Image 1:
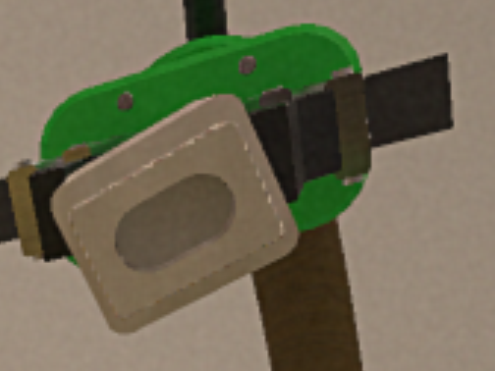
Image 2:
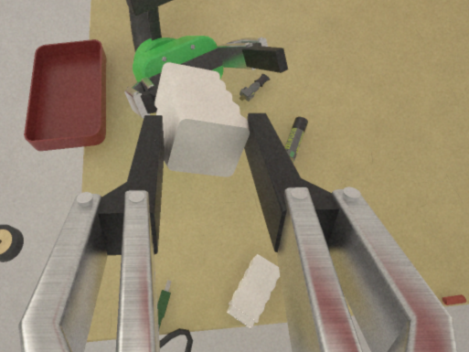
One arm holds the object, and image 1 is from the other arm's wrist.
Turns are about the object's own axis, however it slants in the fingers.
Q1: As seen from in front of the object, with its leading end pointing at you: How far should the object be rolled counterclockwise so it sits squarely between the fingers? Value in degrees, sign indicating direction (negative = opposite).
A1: -15
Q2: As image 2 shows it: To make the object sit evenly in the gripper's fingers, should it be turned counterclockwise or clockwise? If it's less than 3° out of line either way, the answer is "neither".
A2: Counterclockwise
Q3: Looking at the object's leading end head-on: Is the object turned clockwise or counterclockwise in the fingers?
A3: Counterclockwise
